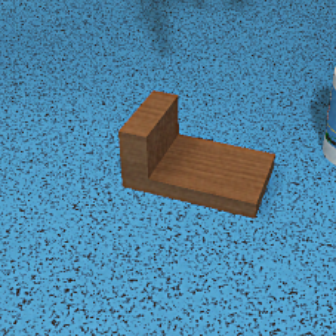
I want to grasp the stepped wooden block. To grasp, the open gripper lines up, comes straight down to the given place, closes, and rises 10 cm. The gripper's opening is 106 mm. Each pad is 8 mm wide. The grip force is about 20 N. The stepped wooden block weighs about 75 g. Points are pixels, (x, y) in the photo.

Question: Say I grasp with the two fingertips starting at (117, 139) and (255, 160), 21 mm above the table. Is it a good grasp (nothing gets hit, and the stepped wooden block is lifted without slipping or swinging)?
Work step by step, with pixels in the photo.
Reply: Way in: clear.
The fingers overlap it by 28 mm from their tips.
Width at the pads: 21 mm
Once gripped, the pads press on it head-on.
Weight: about 75 g
Center of mass: (182, 156), 25 mm horizontally from the middle of where it's gripped
The pads can hold that.
Answer: Yes.
